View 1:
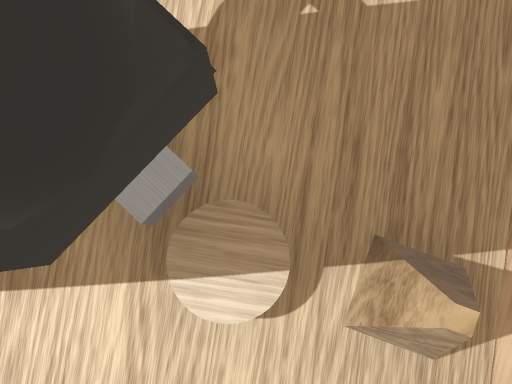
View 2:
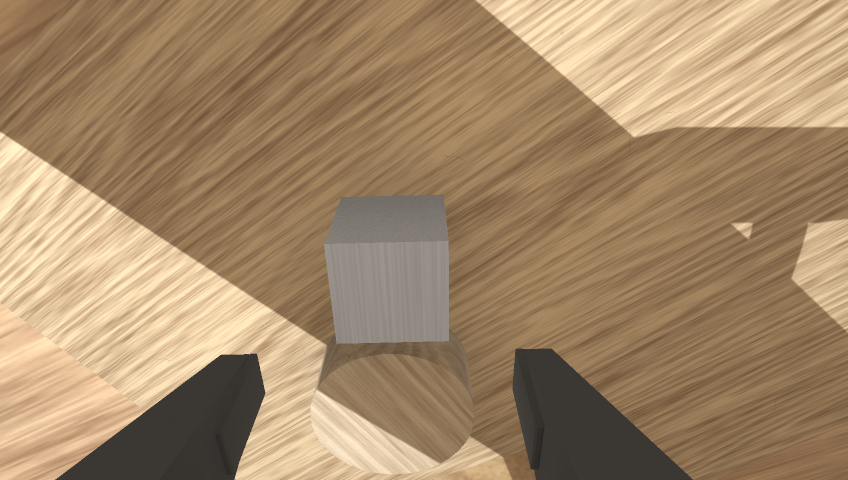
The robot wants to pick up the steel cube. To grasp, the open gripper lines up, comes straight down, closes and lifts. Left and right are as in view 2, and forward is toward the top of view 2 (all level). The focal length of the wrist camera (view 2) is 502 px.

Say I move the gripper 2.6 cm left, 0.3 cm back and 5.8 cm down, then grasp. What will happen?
A finger hits the steel cube on the way in.
